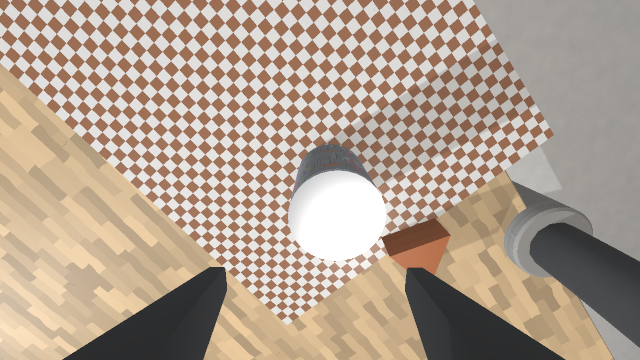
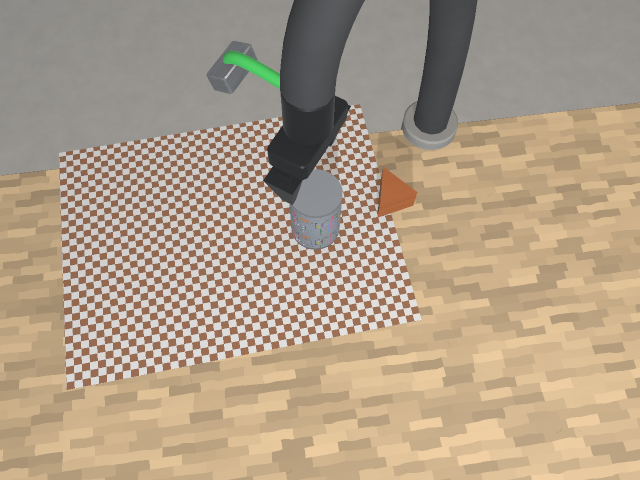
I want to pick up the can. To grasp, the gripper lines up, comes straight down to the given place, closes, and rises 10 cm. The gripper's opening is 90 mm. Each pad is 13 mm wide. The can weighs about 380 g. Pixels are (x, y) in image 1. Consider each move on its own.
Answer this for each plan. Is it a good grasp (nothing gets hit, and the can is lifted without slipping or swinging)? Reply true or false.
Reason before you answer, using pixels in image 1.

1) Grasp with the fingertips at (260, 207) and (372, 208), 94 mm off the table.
Way in: a finger hits the can at (382, 209).
Answer: false

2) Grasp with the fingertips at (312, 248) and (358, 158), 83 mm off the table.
Way in: clear.
The fingers overlap it by 27 mm from their tips.
Width at the pads: 73 mm
Once gripped, the pads press on it head-on.
Weight: about 380 g
Center of mass: (333, 193), 0 mm horizontally from the middle of where it's gripped
The pads can hold that.
Answer: true

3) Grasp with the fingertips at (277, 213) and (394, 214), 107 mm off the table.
Way in: clear.
The fingers overlap it by 3 mm from their tips.
Width at the pads: 73 mm
Once gripped, the pads press on it head-on.
Weight: about 380 g
Center of mass: (333, 193), 2 mm horizontally from the middle of where it's gripped
The pads can hold that.
Answer: true

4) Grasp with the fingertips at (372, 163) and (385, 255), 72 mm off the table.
Way in: a finger hits the can at (366, 179).
Answer: false

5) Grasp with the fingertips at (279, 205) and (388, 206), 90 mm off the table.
Way in: clear.
The fingers overlap it by 20 mm from their tips.
Width at the pads: 73 mm
Once gripped, the pads press on it head-on.
Weight: about 380 g
Center of mass: (333, 193), 2 mm horizontally from the middle of where it's gripped
The pads can hold that.
Answer: true

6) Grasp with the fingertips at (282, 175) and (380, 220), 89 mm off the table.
Way in: clear.
The fingers overlap it by 21 mm from their tips.
Width at the pads: 73 mm
Once gripped, the pads press on it head-on.
Weight: about 380 g
Center of mass: (333, 193), 6 mm horizontally from the middle of where it's gripped
The pads can hold that.
Answer: true

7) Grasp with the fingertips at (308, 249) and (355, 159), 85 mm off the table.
Way in: clear.
The fingers overlap it by 25 mm from their tips.
Width at the pads: 73 mm
Once gripped, the pads press on it head-on.
Weight: about 380 g
Center of mass: (333, 193), 3 mm horizontally from the middle of where it's gripped
The pads can hold that.
Answer: true

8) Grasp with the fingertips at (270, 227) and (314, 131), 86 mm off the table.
Way in: clear.
The fingers overlap it by 24 mm from their tips.
They meet a corner or a slope.
That's too steep for friction to hold.
Answer: false
